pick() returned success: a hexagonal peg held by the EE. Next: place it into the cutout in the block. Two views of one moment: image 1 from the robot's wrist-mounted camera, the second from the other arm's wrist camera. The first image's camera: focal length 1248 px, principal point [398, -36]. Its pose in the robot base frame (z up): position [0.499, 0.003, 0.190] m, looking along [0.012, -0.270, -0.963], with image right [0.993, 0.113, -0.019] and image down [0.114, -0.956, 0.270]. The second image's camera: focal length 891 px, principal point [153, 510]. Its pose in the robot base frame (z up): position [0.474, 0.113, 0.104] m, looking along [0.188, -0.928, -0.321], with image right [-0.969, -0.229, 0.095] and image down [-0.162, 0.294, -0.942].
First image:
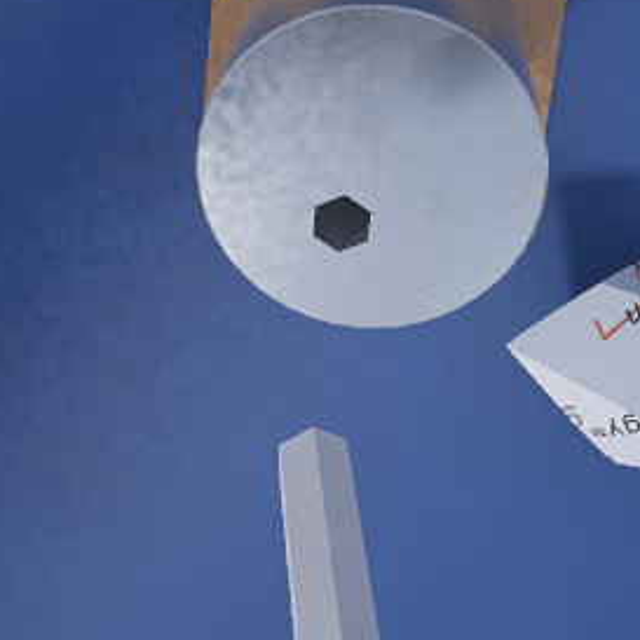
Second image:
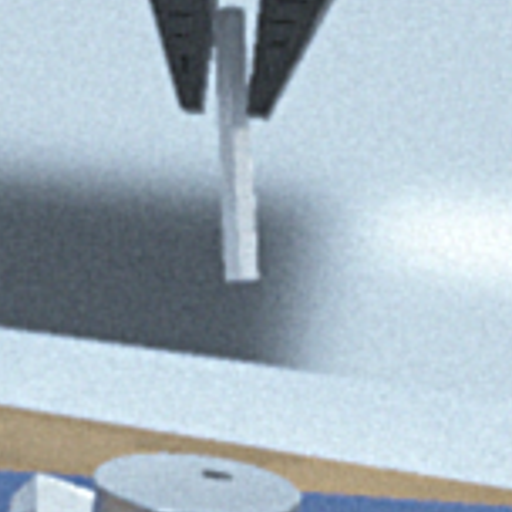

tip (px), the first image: [312, 456]
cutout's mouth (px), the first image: [341, 223]
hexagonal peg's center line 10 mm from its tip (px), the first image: [324, 543]
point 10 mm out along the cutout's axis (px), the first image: [336, 264]
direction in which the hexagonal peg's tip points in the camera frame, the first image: [-0.16, -0.38, 0.91]
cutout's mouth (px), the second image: [216, 475]
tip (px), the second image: [241, 280]
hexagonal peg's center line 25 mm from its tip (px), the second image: [235, 149]
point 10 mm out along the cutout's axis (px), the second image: [222, 430]
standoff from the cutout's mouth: 40.6 mm
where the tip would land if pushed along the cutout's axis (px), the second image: [217, 472]
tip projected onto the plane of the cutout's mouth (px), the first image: [340, 242]
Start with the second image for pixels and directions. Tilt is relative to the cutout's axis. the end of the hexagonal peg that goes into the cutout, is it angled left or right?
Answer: right
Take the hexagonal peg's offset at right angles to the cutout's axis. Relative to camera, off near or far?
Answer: Far
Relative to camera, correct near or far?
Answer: Near
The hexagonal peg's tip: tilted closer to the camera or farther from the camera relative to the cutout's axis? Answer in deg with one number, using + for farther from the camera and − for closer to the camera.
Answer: -7
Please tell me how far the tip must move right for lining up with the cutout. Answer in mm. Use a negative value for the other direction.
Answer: -0.2
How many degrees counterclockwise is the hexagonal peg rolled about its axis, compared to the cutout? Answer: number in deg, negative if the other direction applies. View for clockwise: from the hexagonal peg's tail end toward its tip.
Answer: 5
